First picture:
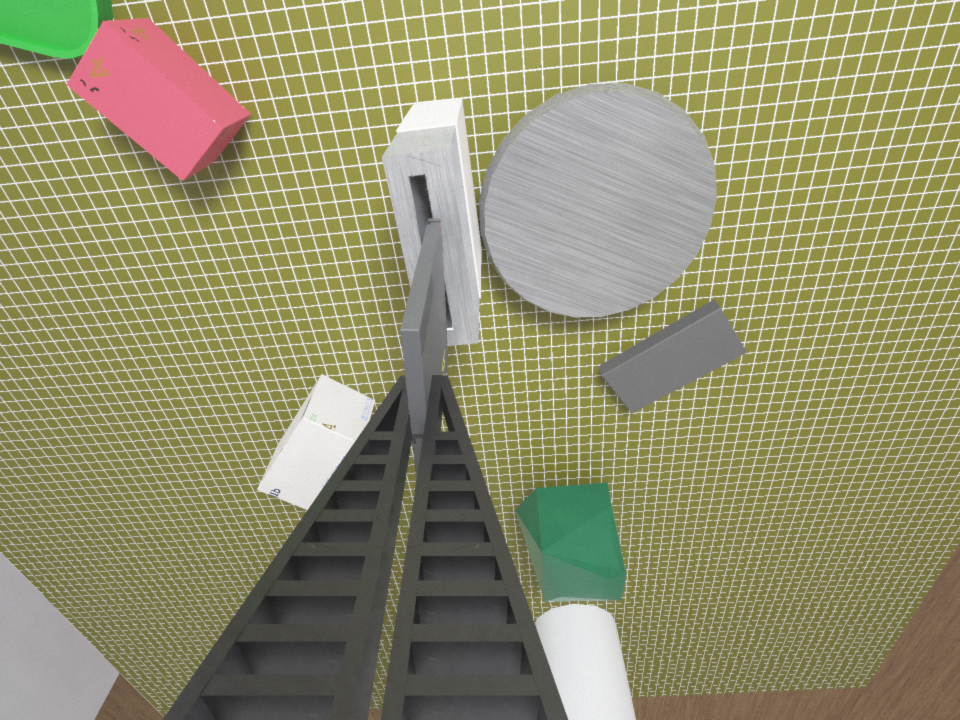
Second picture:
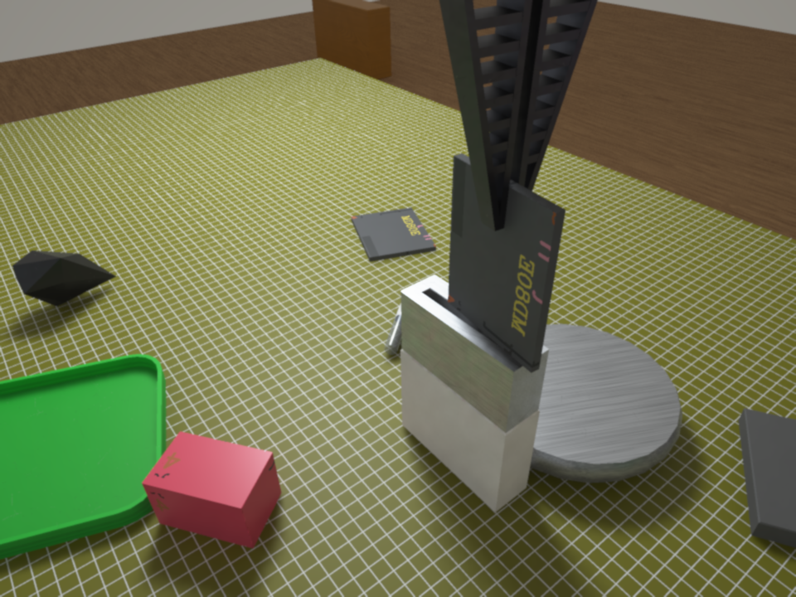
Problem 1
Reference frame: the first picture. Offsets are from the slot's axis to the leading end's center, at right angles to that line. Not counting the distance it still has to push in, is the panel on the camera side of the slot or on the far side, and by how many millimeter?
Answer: On the far side, 13.0 mm.
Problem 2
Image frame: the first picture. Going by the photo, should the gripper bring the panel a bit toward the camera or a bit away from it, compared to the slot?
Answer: A bit toward the camera, 13.0 mm.
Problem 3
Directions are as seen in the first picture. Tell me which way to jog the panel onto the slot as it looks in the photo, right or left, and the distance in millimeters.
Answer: Left, 4.6 millimeters
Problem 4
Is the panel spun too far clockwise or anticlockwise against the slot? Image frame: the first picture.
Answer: clockwise
